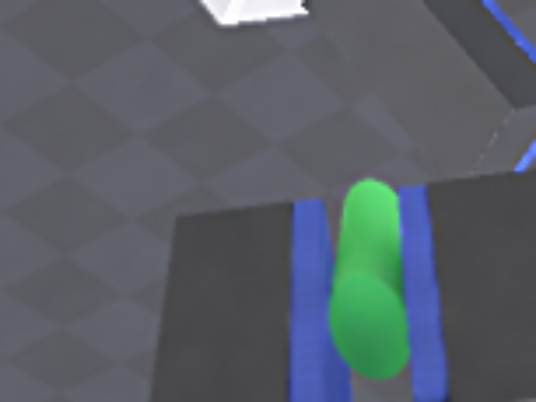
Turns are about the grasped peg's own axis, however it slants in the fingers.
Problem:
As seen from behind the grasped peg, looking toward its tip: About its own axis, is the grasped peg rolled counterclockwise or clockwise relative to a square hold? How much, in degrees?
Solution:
11 degrees counterclockwise
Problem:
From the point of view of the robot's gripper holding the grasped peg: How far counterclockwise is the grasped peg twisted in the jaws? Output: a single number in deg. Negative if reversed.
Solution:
11
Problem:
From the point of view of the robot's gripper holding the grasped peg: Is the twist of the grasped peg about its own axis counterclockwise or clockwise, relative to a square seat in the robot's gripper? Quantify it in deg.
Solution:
11 degrees counterclockwise
